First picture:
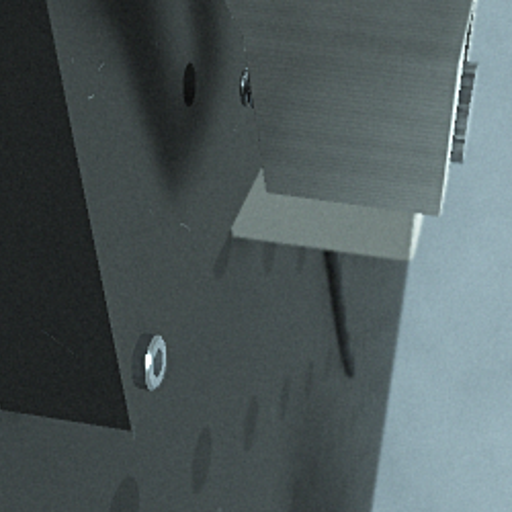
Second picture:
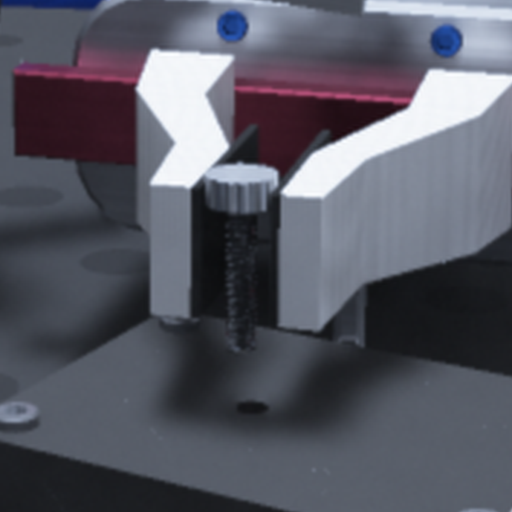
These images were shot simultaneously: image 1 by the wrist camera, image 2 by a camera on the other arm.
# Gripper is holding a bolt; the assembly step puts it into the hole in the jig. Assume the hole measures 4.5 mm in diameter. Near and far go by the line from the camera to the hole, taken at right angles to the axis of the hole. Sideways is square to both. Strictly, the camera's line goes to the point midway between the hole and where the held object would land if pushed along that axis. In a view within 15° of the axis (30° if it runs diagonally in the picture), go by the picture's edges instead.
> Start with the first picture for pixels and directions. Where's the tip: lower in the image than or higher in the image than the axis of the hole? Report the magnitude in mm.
higher, 1 mm
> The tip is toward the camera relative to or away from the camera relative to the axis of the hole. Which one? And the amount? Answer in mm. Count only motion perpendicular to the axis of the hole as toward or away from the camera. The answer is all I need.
toward, 3 mm
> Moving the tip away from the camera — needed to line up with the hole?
yes
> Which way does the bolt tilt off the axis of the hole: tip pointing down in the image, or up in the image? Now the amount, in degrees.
down, 0.3 degrees
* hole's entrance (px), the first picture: [189, 85]
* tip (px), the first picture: [244, 86]
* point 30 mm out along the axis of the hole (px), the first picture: [461, 119]
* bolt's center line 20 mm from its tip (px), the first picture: [432, 109]
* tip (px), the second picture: [240, 349]
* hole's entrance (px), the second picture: [251, 407]
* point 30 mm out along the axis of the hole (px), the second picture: [253, 187]
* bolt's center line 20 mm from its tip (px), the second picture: [241, 202]
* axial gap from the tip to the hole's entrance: 7 mm
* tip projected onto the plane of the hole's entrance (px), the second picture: [240, 399]
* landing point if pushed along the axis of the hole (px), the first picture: [180, 78]
